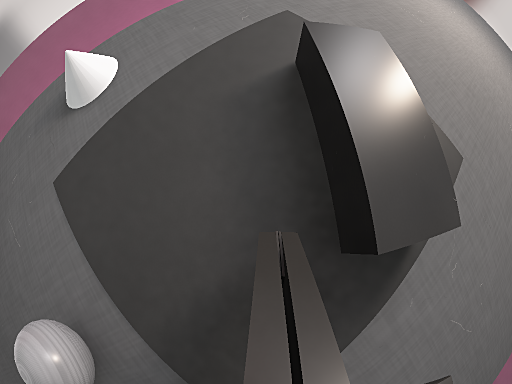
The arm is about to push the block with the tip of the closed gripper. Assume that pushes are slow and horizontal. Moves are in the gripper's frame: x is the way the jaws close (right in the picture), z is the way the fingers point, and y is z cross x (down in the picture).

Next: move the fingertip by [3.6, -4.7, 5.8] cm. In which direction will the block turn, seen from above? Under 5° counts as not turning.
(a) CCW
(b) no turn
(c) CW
c

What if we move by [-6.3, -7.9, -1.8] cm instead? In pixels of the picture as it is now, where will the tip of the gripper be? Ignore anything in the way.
[44, 48]

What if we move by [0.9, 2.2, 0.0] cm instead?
[291, 266]

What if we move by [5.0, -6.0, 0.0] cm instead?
[431, 110]

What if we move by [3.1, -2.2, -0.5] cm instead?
[366, 203]
